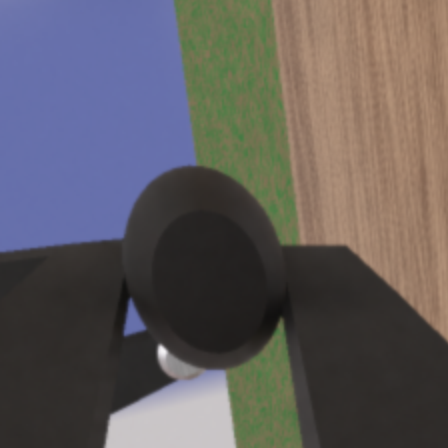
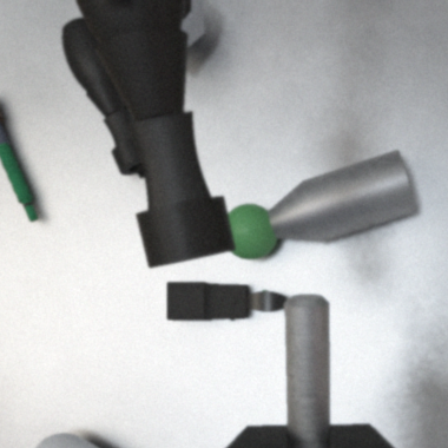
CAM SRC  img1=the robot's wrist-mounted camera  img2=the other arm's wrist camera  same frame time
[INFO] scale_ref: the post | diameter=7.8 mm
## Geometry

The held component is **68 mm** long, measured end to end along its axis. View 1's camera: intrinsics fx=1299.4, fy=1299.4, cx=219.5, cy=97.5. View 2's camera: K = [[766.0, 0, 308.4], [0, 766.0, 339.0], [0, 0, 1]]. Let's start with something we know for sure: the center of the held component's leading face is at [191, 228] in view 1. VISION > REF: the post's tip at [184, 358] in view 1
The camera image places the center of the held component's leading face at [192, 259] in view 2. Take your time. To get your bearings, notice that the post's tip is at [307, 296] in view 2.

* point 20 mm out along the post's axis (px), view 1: [182, 415]
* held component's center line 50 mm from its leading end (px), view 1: [202, 262]
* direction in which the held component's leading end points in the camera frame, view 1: [-0.05, 0.03, 1.00]
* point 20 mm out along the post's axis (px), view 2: [305, 176]
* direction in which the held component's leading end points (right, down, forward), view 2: [0.21, 0.97, 0.14]
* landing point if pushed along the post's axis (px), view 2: [194, 290]
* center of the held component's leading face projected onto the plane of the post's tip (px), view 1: [191, 217]
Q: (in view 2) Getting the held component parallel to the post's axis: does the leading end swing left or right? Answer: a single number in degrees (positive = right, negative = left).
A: -11
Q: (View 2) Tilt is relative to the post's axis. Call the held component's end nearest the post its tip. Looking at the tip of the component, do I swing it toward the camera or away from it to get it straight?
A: Away
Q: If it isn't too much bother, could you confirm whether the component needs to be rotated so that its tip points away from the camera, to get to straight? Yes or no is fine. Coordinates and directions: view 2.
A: Yes
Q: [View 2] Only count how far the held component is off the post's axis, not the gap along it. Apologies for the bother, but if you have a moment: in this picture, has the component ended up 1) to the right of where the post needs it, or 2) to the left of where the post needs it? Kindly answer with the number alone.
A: 2
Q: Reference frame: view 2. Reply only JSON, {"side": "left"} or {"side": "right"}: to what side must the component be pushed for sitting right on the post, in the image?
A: {"side": "right"}
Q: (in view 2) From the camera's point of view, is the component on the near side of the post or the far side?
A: The far side.
